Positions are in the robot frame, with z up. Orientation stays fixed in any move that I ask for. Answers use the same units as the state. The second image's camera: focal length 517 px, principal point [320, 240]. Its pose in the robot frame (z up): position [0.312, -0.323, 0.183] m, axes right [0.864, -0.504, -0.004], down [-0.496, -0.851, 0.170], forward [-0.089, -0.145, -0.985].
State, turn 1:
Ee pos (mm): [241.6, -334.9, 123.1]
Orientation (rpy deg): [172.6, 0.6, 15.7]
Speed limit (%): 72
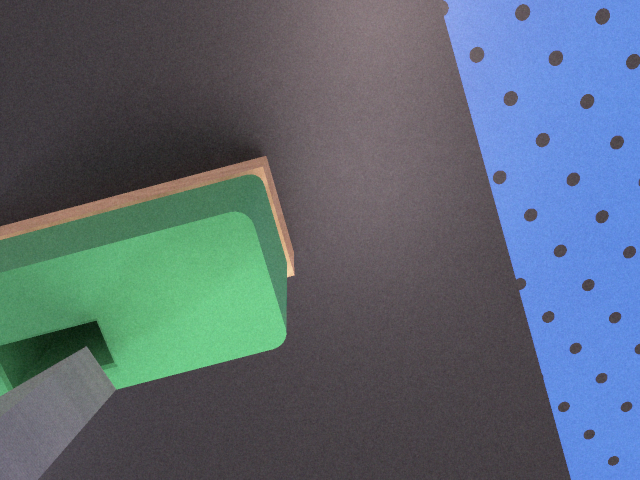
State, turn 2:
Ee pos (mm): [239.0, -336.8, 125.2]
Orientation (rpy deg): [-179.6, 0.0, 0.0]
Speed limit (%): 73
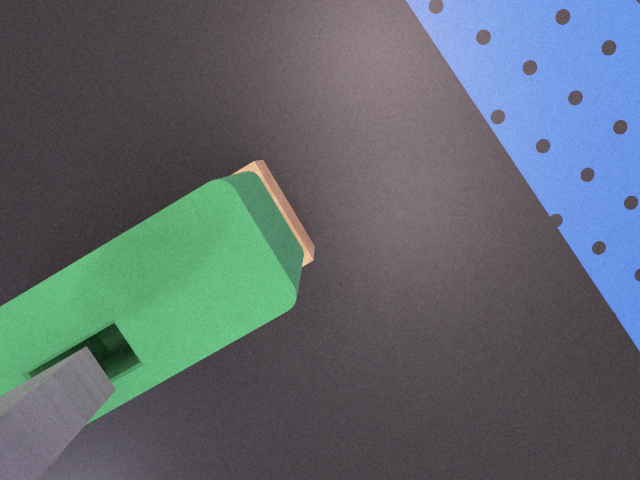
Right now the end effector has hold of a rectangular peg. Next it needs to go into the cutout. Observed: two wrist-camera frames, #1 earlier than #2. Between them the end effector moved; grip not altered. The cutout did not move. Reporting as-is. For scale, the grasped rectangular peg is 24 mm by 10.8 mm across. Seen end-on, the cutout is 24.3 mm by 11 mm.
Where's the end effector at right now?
[239.0, -336.8, 125.2]
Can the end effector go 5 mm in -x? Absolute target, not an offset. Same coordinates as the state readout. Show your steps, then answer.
Now at [239.0, -336.8, 125.2]
Move by [-5.0, 0.0, 0.0]
x: 239.0 - 5.0 = 234.0
y: -336.8 + 0.0 = -336.8
z: 125.2 + 0.0 = 125.2
Final answer: [234.0, -336.8, 125.2]
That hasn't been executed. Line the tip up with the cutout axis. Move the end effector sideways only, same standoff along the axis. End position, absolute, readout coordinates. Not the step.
[239.1, -336.8, 125.2]
